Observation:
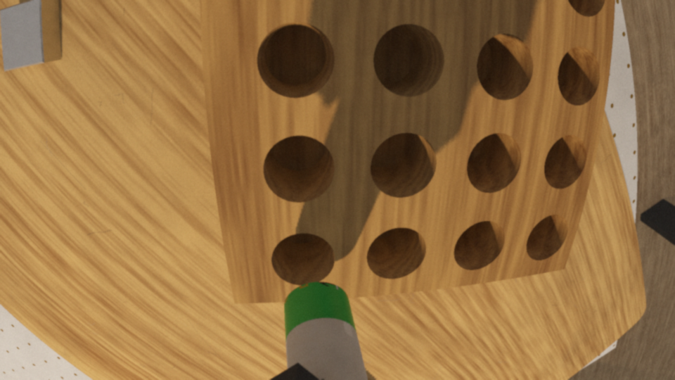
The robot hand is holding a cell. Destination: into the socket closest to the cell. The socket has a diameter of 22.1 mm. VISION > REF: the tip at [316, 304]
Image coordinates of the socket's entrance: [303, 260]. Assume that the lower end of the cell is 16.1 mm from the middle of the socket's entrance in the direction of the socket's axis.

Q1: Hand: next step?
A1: Tilt the cell's tail end 5° toward the camera, pivoting on its tip. Shift the cell 3 mm left and 7 mm toward the camera. Then push it straight in.
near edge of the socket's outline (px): [300, 233]
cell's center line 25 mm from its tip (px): [325, 368]
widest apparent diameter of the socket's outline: 63 px
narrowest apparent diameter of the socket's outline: 52 px
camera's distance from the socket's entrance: 13.1 cm
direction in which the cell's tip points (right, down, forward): [-0.14, -0.47, 0.87]
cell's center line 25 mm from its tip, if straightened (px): [323, 363]
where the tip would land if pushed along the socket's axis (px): [313, 275]
